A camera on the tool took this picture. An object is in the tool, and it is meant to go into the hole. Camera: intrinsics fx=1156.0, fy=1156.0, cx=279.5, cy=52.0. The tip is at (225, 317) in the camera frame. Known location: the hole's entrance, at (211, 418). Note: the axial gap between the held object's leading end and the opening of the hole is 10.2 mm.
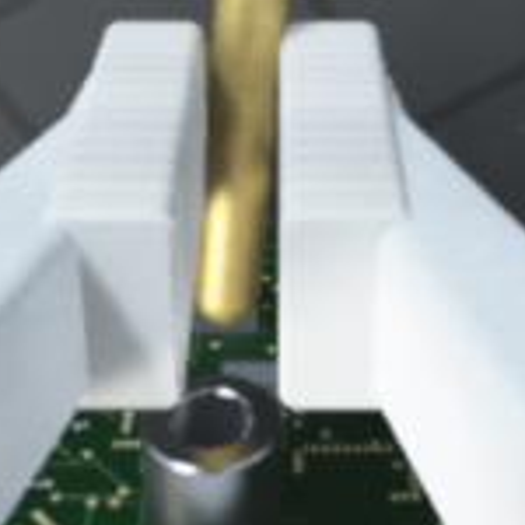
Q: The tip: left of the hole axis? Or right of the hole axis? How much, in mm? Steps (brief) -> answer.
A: Tip at (225, 317), hole at (211, 418)
Gap along the axis ≈ 10.2 mm
Pushed straight in, it lands at (227, 387)
Its miss has a component of 16.9 px right
Scale that way ≈ 8.5 px/mm
Offset = 16.9 / 8.5 = 2.0 mm
=> right, 2.0 mm

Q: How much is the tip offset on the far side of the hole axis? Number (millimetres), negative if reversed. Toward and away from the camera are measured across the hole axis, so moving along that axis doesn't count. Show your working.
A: Tip at (225, 317), hole at (211, 418)
Gap along the axis ≈ 10.2 mm
Pushed straight in, it lands at (227, 387)
Its miss has a component of 30.6 px away from the camera
Scale that way ≈ 5.85 px/mm
Offset = 30.6 / 5.85 = 5.2 mm
=> 5.2

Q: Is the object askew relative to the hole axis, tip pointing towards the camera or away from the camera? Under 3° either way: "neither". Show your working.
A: If it were straight, the object would be seen about 53° from end-on
It's seen about 57° from end-on
Its back end leans 57 - 53 = 4° away from the camera, so its tip points towards the camera
=> towards

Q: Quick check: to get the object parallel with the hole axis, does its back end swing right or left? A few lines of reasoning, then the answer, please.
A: Tip at (225, 317)
30 mm back along its center line: (245, 78)
If it were straight, that would be at (219, 86)
The difference has a component of 26.0 px right
At about 9.4 px/mm, that's 26.0 / 9.4 = 2.8 mm
Its back end leans asin(2.8 / 30) = 5° that way, so its tip points left
=> left

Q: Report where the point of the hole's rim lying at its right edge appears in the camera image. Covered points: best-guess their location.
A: (251, 416)

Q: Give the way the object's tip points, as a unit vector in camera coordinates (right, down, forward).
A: [-0.09, 0.93, 0.35]

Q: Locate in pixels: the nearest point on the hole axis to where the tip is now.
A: (208, 347)
